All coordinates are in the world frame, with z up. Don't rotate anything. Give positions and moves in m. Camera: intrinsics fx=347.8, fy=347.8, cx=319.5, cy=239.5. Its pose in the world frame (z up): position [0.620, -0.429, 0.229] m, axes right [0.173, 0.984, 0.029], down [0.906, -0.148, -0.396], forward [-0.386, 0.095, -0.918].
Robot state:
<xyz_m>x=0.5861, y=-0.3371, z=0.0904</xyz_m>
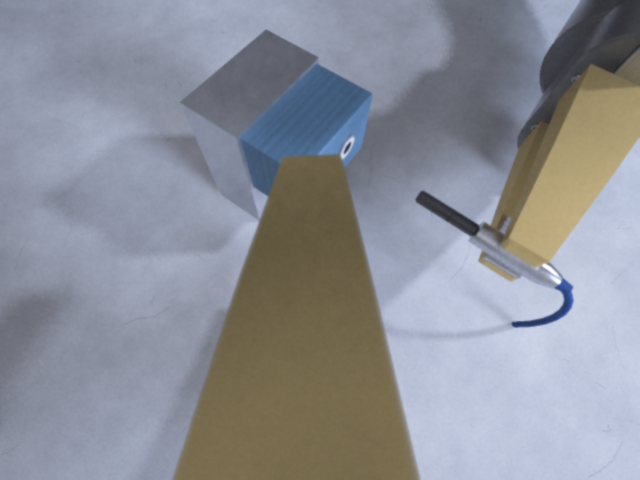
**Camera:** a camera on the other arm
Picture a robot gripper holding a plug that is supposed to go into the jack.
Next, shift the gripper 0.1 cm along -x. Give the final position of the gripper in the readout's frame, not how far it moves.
x=0.5851, y=-0.3371, z=0.0904
